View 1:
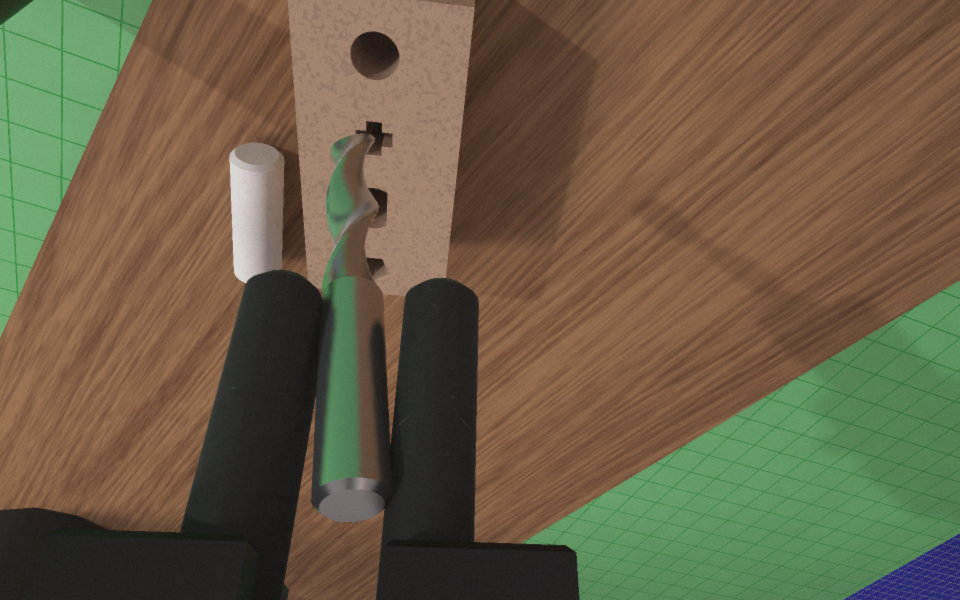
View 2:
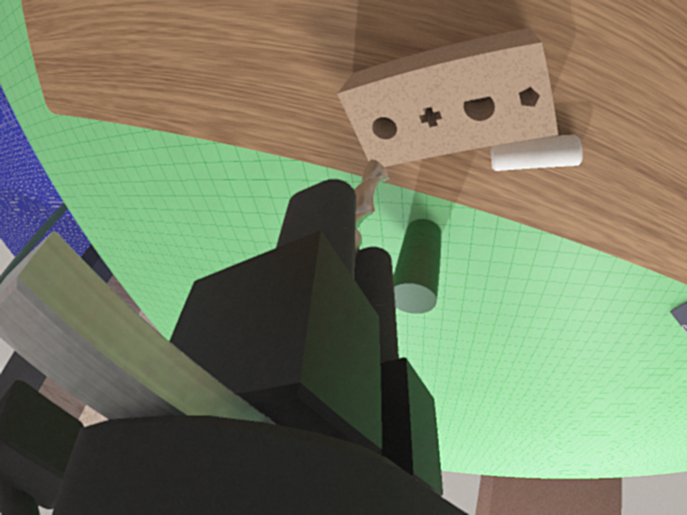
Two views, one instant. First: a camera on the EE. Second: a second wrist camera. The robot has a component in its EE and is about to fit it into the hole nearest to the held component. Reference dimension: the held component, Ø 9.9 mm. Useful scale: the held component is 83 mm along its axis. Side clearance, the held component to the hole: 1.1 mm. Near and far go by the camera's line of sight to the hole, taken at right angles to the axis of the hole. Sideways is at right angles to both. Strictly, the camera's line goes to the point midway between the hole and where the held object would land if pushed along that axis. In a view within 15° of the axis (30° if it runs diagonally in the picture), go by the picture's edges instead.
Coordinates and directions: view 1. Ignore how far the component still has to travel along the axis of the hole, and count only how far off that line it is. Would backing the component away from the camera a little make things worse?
Yes
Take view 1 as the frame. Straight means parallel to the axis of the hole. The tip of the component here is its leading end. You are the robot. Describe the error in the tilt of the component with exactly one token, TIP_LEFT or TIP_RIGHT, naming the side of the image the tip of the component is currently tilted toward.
TIP_LEFT
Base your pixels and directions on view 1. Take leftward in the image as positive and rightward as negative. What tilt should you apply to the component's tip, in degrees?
-8°
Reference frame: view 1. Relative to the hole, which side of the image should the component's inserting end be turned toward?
Right
